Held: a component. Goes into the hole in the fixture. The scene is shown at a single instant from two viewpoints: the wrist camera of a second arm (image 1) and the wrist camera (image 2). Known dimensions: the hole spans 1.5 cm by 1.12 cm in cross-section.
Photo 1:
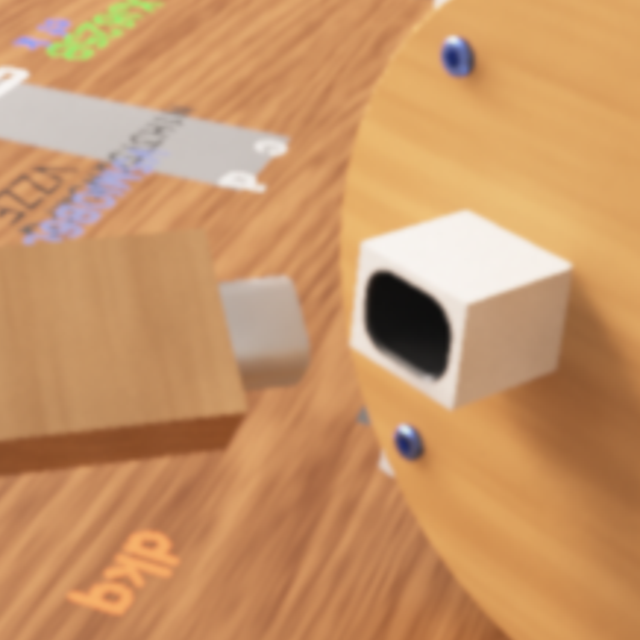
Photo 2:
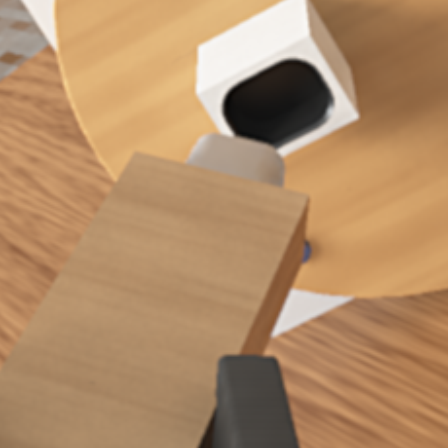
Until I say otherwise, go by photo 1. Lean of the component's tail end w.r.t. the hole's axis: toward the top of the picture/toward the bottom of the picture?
up
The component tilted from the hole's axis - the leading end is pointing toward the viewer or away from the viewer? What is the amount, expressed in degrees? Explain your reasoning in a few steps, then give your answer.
If it were straight, the component would be seen about 54° from end-on
It's seen about 72° from end-on
Its tail end leans 72 - 54 = 18° away from the viewer, so its leading end points toward the viewer
Answer: 18 deg toward
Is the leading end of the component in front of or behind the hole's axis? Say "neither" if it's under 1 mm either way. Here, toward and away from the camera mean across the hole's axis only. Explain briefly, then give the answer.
Photo 1: leading end at [293, 330], hole at [406, 325]
Photo 2: leading end at [241, 163], hole at [277, 105]
Let g be the gap along the axis, d the offset away from photo 1's camera, and s the offset downward in photo 1
s ≈ -3.9 mm
In photo 1 it looks 13.5 mm out along the axis: 0.77 g + 0.64 d + 0.01 s = 13.5
In photo 2 it looks 7.9 mm out along the axis: 0.4 g + 0.82 d + 0.41 s = 7.9
Solving: g = 13.4 mm, d = 5.1 mm
Answer: behind
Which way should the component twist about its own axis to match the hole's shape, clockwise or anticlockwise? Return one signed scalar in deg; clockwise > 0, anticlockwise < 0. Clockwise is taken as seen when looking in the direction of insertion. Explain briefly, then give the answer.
Across its leading end, its midline runs from [282, 286] to [304, 376]
Matched to the hole, that would run from [277, 306] to [309, 355]
So it's rolled about 35° clockwise
Answer: -35
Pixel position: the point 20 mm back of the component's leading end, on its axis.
[138, 346]
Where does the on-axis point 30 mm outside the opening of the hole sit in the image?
[219, 389]
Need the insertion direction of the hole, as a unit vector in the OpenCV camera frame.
[0.81, -0.21, 0.55]
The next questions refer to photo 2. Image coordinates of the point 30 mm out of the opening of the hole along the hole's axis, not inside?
[283, 198]
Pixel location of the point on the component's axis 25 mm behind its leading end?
[183, 275]
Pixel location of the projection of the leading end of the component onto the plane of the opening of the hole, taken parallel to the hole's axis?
[240, 124]
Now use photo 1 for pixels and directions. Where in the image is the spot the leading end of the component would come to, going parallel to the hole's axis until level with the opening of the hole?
[372, 304]
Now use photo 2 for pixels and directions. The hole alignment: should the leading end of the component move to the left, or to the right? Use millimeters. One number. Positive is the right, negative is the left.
5.6
